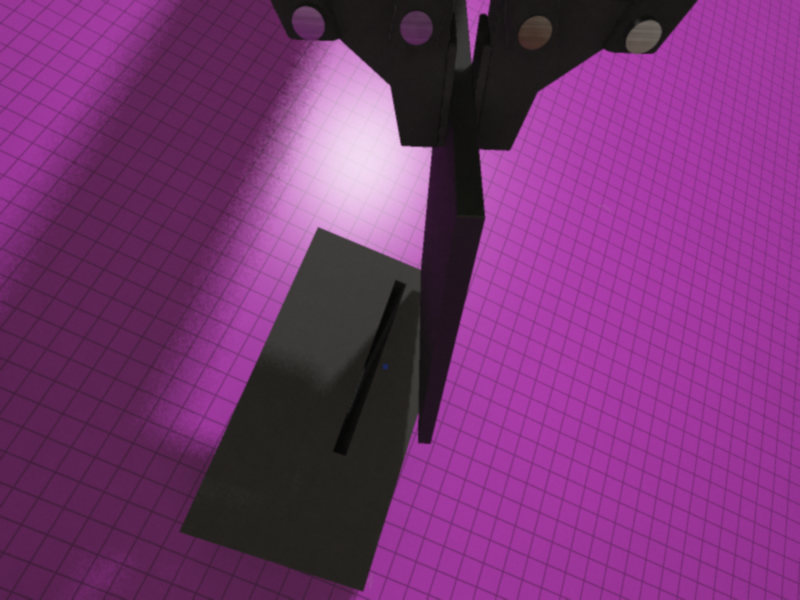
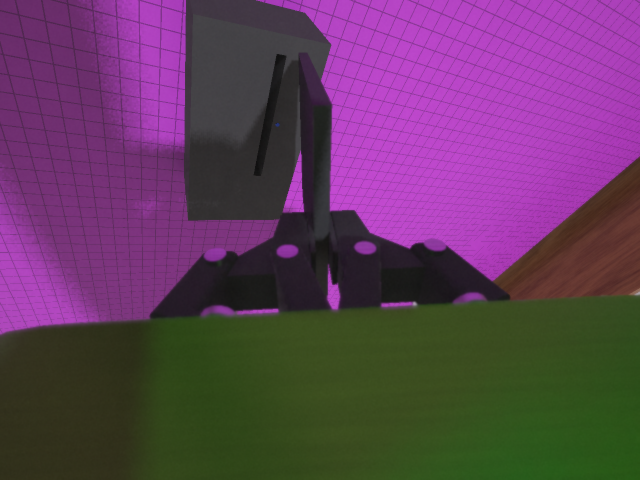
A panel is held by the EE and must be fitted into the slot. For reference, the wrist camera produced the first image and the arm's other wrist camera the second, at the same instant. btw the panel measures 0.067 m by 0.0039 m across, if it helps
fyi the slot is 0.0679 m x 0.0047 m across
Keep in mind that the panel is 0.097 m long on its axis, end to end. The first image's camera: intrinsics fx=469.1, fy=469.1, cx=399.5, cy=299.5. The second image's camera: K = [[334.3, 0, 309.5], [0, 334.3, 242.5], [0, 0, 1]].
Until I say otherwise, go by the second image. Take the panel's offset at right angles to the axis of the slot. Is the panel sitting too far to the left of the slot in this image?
No
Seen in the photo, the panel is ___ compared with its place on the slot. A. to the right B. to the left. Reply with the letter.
A
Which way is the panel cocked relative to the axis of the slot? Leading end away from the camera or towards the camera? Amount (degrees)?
Away, 19 deg
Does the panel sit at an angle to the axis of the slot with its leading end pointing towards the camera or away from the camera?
Away
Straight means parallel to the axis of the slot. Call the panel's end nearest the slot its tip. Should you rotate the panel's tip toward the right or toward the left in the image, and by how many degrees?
Toward the left, 7°
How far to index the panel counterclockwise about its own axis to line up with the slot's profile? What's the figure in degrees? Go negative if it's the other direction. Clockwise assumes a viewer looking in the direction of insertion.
-14
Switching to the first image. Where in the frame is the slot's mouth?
(372,361)
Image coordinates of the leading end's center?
(425,346)
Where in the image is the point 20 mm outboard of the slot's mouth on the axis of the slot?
(383,351)
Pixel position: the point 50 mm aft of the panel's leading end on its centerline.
(437,251)
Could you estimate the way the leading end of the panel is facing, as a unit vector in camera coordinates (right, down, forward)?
[-0.02, 0.56, 0.83]
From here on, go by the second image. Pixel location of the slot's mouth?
(267,123)
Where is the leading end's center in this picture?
(304,130)
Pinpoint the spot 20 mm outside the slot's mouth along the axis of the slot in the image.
(276,145)
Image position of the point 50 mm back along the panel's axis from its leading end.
(310,171)
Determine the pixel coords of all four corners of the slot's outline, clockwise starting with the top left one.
(276,53), (286,55), (261,176), (253,175)
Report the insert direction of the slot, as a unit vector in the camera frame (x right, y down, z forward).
[-0.28, -0.75, 0.60]
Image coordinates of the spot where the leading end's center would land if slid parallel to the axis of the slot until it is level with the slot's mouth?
(295,112)
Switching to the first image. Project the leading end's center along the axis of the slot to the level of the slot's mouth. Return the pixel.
(411,355)
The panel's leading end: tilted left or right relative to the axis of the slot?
Right
